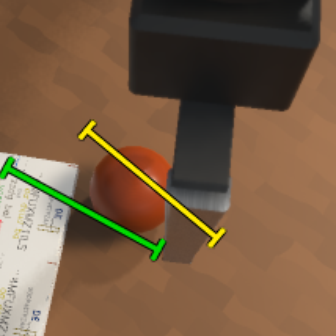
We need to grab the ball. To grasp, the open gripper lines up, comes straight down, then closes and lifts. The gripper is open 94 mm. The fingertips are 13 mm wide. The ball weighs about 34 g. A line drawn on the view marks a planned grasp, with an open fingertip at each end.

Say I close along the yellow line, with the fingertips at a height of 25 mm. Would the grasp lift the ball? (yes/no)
yes
